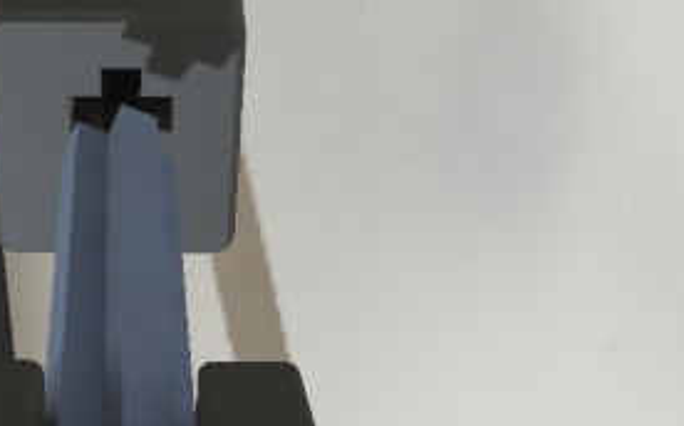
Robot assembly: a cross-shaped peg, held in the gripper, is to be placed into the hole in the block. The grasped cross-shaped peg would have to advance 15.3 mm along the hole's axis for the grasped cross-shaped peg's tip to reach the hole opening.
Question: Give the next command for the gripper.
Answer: Swing the cross-shaped peg's back end 11 degrees farther from the camera, pivoting on its tip. Twist it 23 degrees counterclockwise, as seen from its back end. Move the cross-shaped peg 2.3 mm farther from the camera. Then slide it straight in.

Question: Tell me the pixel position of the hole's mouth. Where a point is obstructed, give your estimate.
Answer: (121, 114)

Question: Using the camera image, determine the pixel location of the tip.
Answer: (119, 156)

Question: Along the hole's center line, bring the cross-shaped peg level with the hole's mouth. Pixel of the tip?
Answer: (120, 101)
